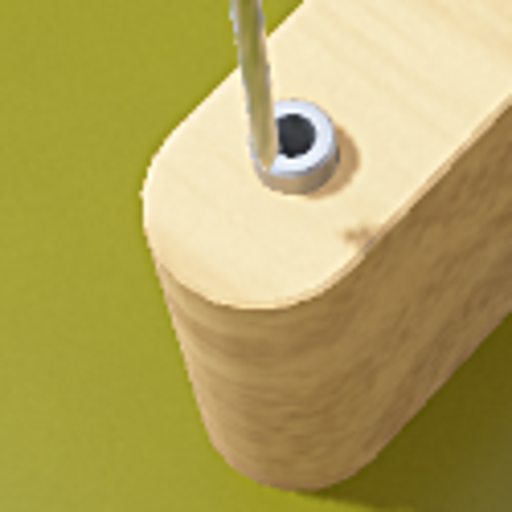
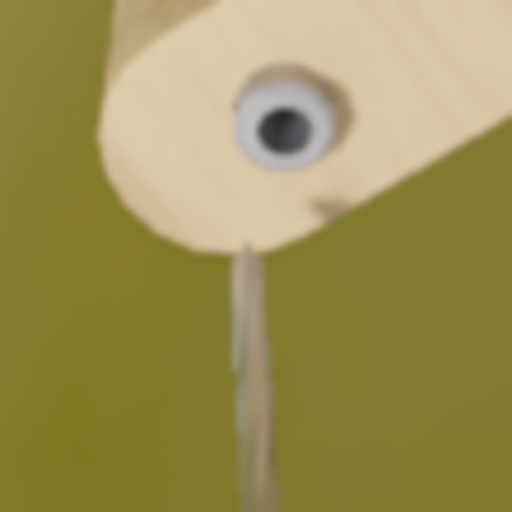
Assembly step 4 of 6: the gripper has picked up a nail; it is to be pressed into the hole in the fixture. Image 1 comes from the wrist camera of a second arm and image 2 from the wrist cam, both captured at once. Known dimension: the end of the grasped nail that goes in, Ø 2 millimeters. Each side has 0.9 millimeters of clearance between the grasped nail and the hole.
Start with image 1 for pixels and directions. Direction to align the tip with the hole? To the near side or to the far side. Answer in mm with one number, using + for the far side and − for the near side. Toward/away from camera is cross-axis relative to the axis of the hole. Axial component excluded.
5.4
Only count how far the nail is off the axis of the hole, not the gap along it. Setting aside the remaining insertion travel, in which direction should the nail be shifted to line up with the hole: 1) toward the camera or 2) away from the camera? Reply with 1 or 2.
2
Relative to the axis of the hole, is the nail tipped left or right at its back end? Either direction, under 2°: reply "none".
none
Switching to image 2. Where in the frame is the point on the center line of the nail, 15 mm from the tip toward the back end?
(253, 366)
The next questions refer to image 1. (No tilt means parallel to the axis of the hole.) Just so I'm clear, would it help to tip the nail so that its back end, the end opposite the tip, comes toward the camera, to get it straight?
Yes
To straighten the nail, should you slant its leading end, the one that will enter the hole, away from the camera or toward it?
away
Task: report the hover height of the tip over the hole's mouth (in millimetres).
5.8
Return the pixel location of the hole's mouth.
(292, 135)
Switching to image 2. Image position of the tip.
(246, 242)
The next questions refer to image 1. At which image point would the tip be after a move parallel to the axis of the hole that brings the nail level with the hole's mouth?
(274, 202)
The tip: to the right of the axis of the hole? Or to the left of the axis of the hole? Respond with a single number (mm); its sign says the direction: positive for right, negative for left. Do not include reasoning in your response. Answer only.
-2.2
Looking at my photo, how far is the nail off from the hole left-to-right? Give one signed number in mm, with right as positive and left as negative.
-2.2 mm
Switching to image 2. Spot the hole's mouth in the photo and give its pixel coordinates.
(285, 131)
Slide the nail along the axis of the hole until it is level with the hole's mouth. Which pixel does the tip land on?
(246, 198)
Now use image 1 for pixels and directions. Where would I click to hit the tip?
(268, 169)
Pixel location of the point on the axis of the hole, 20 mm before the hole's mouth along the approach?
(271, 7)
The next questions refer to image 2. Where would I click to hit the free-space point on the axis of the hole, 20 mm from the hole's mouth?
(290, 293)
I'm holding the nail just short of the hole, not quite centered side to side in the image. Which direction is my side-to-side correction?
Rightward.
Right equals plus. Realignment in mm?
2.7 mm
